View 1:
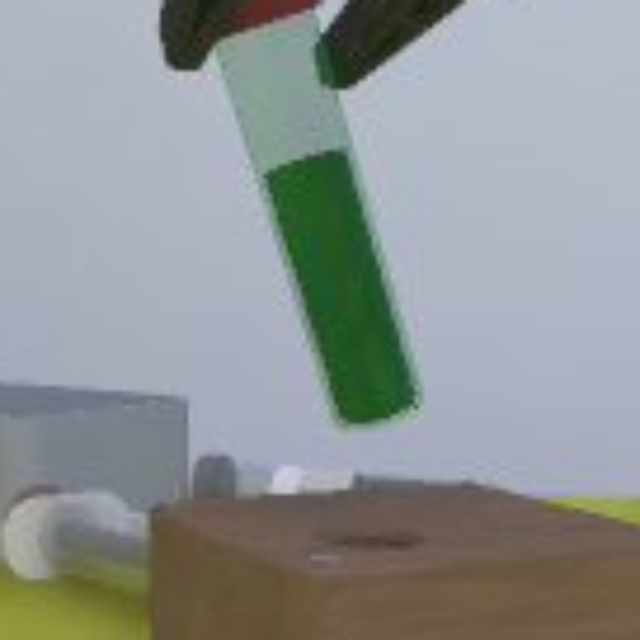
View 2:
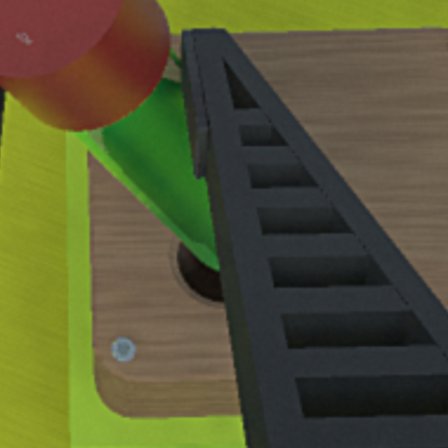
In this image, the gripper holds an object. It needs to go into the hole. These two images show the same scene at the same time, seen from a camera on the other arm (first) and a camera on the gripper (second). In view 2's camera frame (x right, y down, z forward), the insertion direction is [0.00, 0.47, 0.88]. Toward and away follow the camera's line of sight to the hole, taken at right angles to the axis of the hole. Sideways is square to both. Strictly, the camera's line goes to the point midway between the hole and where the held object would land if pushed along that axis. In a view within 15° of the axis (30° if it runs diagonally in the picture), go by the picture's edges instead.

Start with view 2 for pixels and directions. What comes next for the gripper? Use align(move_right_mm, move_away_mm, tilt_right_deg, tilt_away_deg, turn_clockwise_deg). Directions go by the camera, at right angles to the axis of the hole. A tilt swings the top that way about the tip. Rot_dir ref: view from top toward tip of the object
align(-0.7, 2.1, 20, 8, 0)
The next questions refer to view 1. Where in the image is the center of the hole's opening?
[369, 537]
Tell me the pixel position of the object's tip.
[380, 413]
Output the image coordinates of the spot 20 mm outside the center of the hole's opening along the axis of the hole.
[373, 423]
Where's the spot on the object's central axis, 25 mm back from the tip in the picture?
[337, 271]
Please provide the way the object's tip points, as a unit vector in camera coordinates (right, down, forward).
[0.28, 0.86, 0.43]
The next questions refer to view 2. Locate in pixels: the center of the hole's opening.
[222, 255]
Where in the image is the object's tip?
[236, 226]
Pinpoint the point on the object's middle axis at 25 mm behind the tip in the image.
[191, 172]
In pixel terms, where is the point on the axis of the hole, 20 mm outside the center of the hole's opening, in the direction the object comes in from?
[234, 218]
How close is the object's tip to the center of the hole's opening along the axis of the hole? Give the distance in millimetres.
22.0 mm
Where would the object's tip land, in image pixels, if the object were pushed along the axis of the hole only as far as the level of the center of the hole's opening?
[222, 267]
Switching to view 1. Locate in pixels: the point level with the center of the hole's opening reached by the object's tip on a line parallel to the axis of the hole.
[375, 539]
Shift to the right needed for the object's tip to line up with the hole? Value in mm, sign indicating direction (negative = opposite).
-1.0
